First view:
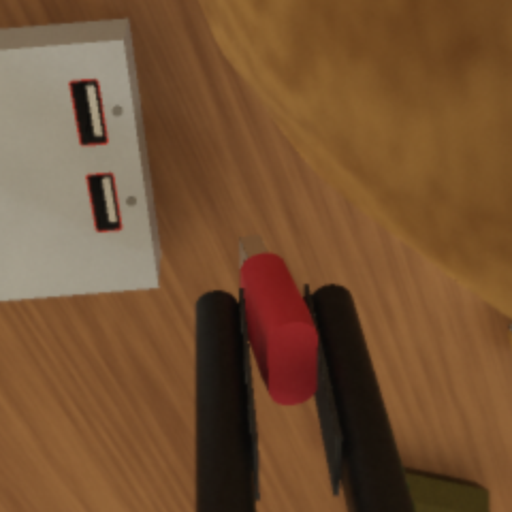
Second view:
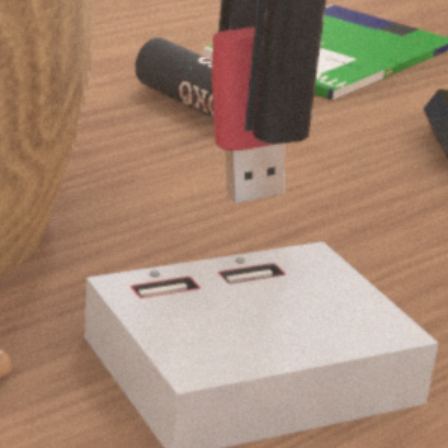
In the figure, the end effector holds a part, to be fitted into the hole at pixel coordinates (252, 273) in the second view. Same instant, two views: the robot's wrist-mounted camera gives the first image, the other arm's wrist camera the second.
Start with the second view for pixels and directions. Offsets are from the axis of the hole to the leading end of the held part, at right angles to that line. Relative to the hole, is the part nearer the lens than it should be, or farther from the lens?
Farther
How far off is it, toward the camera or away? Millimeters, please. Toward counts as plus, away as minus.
-30.9 mm
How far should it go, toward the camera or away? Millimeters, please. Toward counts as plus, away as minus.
+30.9 mm
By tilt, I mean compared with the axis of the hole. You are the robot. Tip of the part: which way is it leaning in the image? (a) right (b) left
a
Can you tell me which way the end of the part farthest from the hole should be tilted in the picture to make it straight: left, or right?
Right
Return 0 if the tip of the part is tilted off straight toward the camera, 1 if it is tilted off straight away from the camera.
0
